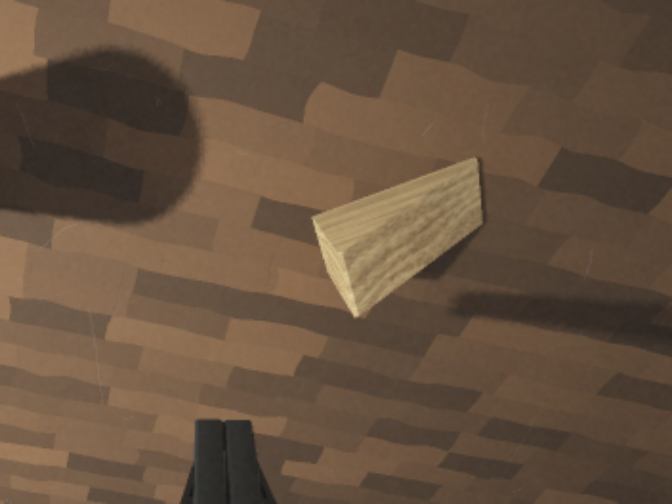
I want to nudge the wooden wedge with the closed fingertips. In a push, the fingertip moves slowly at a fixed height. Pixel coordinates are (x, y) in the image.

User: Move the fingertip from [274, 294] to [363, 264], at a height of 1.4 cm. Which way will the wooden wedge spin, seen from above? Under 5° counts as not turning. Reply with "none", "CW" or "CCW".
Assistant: CCW
